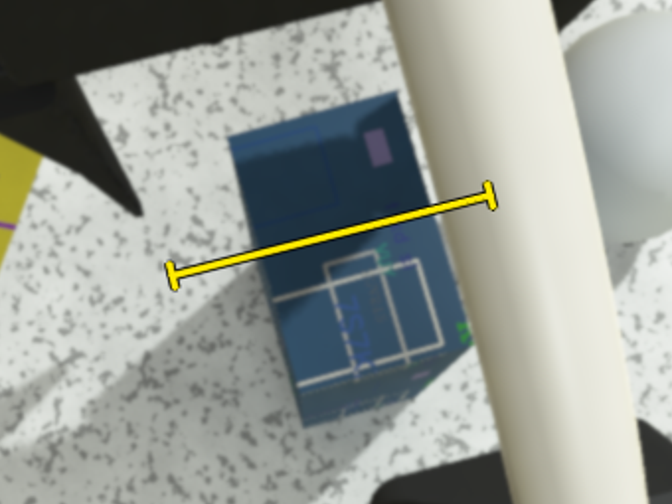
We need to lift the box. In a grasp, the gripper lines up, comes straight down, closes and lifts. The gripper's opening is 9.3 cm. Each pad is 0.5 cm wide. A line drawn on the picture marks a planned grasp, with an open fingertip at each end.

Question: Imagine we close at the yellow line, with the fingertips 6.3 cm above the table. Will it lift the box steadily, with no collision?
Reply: Yes.
